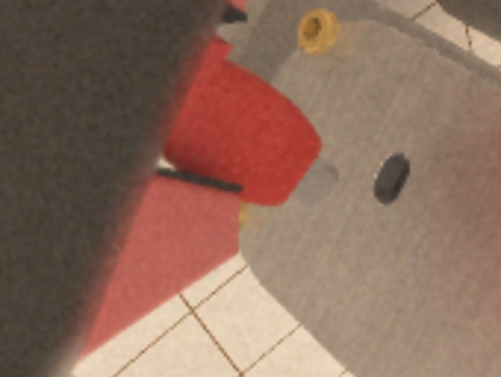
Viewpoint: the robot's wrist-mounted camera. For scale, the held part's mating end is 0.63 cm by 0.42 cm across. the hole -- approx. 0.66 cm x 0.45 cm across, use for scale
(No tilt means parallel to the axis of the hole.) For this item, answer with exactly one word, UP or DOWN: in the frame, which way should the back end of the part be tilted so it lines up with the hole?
DOWN
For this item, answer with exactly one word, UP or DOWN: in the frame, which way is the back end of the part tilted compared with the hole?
UP
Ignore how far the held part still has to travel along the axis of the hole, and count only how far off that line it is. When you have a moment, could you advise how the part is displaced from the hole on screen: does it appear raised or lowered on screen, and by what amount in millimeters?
Lowered, 3 mm
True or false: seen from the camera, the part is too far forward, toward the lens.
False
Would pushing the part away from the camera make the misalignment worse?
Yes
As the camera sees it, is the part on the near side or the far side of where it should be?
the far side
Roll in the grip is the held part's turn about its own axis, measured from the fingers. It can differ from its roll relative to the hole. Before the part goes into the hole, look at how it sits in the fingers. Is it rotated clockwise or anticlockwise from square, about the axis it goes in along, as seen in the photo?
It's rotated clockwise from square.
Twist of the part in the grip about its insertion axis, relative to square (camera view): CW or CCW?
CW
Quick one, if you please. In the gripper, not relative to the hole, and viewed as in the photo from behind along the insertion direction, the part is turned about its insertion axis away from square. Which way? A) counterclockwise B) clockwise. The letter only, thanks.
B
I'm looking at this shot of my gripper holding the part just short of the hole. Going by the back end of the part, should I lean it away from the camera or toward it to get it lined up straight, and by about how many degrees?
Away from the camera, 4.6°
